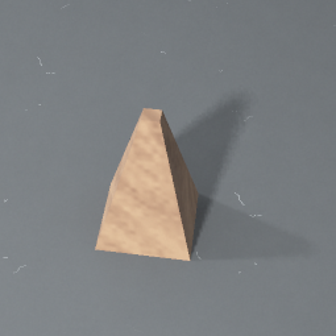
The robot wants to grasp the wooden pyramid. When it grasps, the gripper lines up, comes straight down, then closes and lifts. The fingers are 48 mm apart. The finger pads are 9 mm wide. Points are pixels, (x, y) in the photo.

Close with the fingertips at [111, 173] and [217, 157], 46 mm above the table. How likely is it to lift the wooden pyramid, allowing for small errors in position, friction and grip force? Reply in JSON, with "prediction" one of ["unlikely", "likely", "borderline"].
{"prediction": "borderline"}
